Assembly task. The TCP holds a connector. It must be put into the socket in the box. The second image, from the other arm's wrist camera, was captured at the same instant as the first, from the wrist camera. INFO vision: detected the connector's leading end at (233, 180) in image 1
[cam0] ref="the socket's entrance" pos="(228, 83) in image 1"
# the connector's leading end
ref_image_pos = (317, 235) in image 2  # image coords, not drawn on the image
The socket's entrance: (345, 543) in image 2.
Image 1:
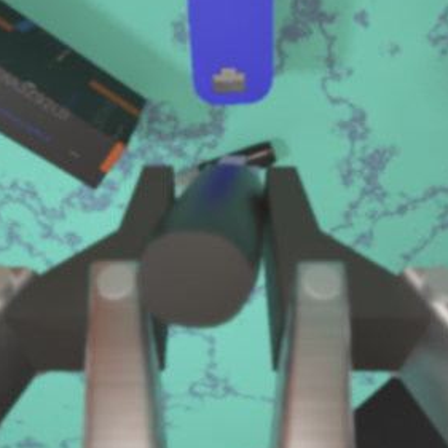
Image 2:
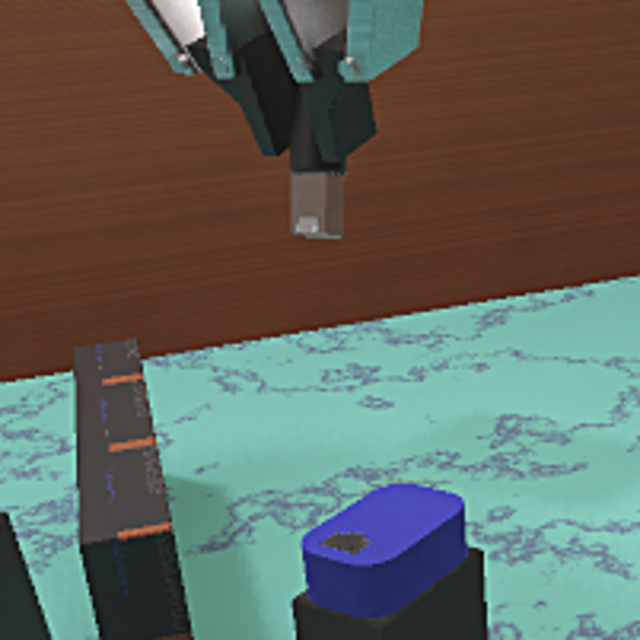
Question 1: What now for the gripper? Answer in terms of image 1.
Tilt the connector's back end 4.9° right and 17.7° to the far side, pivoting on its tip. Roll it 2.9° counterclockwise, as seen from its back end. Move the connector 3 mm to the far side. Then guide it straight in.
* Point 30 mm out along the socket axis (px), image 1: (230, 109)
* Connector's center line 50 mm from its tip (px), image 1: (201, 260)
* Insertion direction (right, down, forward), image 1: [-0.01, -0.44, 0.90]
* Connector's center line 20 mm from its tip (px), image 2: (318, 152)
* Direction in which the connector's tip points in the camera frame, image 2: [-0.04, 0.99, 0.14]
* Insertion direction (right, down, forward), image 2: [0.05, 0.90, 0.44]
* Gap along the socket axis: 85 mm
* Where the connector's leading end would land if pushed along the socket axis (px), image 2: (352, 538)
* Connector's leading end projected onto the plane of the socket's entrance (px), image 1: (228, 75)

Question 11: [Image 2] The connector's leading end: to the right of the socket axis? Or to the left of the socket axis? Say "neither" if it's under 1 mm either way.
Right
